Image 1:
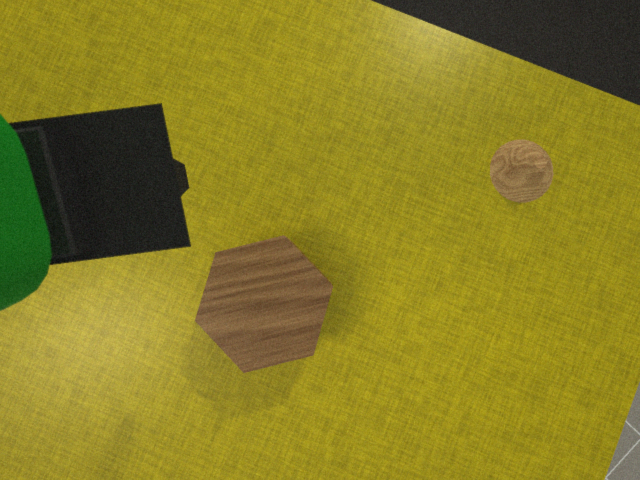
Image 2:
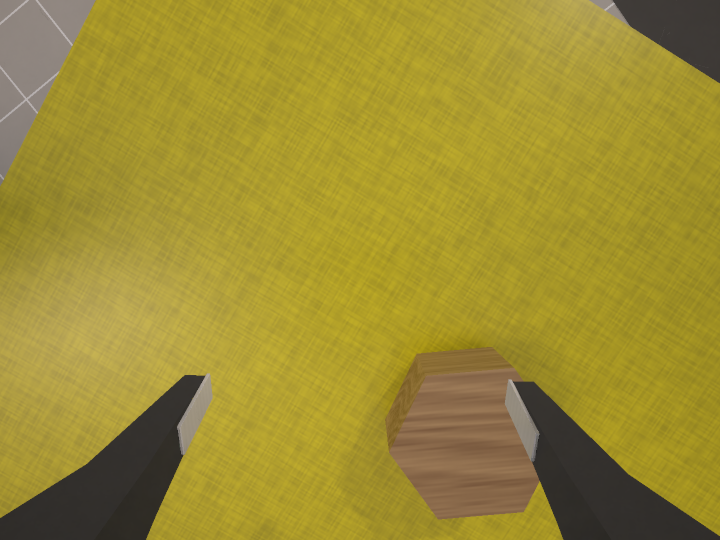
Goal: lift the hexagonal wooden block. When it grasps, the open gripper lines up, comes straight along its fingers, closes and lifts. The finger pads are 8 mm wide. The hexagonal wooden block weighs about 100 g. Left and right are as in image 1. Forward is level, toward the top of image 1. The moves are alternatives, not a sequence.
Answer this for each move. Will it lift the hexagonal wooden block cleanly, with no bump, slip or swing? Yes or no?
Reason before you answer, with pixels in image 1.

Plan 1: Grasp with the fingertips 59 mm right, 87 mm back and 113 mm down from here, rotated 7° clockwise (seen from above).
Open fingertips: (200, 357) and (329, 357)
Their height above the table: 10 mm
Way in: clear.
The fingers overlap it by 20 mm from their tips.
They only catch its edge, so the first finger pushes it aside.
Answer: No

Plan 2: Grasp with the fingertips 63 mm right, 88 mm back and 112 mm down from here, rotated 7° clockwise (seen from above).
Open fingertips: (205, 360) and (335, 360)
Their height above the table: 12 mm
Way in: clear.
The fingers overlap it by 13 mm from their tips.
They only catch its edge, so the first finger pushes it aside.
Answer: No
